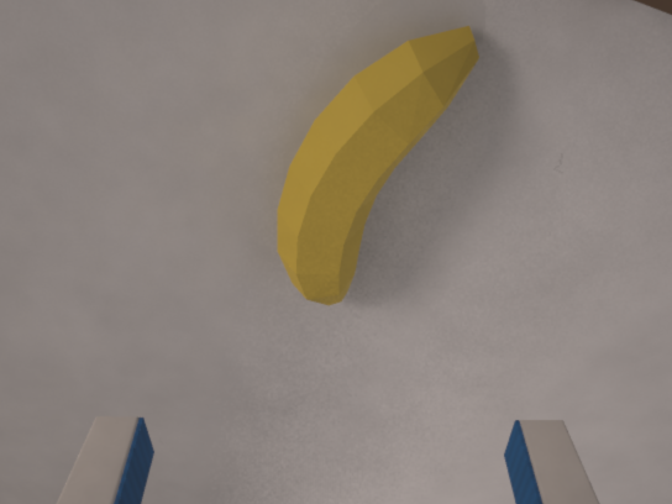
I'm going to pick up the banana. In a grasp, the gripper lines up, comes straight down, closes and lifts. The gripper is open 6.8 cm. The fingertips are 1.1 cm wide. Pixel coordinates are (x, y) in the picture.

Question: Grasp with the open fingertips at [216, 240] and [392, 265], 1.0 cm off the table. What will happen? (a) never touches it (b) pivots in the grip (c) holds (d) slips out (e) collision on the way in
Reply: c
